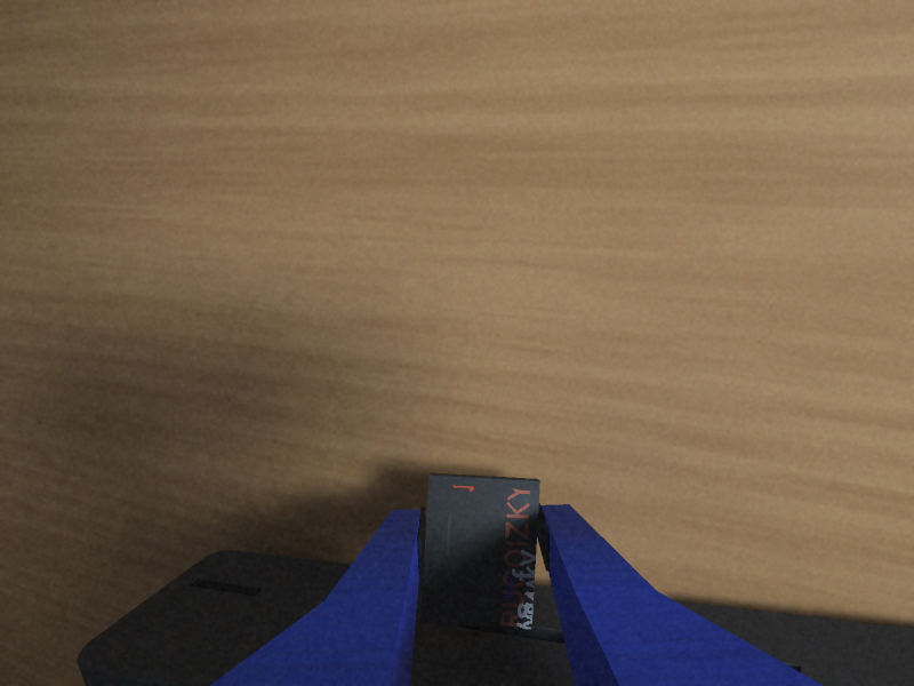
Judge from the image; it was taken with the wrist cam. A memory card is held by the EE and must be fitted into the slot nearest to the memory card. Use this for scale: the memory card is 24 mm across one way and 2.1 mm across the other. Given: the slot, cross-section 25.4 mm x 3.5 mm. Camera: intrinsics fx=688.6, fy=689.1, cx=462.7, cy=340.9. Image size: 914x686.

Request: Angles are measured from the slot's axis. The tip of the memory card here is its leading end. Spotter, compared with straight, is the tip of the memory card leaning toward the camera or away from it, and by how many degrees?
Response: Toward the camera, 14°
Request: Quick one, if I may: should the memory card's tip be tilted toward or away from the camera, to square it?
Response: Away
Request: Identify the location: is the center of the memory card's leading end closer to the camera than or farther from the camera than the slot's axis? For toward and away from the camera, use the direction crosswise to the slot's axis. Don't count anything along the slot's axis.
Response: Closer
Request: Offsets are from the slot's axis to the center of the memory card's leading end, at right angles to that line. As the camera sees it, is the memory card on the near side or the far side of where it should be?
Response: the near side
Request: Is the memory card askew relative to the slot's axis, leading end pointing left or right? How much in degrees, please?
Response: Left, 14 deg
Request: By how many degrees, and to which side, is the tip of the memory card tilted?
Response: 14° to the left
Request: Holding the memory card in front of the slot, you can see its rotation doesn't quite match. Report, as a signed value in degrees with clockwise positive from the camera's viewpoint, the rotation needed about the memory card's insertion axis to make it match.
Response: +27 degrees
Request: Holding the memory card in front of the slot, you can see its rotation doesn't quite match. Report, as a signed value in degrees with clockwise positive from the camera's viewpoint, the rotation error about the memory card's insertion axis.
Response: -27 degrees
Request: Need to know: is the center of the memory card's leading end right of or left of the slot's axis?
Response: Left
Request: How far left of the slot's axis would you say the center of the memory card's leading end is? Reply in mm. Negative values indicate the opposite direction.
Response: 8
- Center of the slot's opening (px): [513, 629]
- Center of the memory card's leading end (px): [475, 624]
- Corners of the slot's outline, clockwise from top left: [466, 617], [571, 632], [566, 642], [459, 626]
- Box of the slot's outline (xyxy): [459, 617, 571, 642]
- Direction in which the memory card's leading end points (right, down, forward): [-0.06, 1.00, -0.02]
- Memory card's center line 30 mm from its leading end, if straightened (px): [450, 499]
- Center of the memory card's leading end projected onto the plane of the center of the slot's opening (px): [479, 642]
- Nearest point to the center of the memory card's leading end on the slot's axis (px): [510, 612]
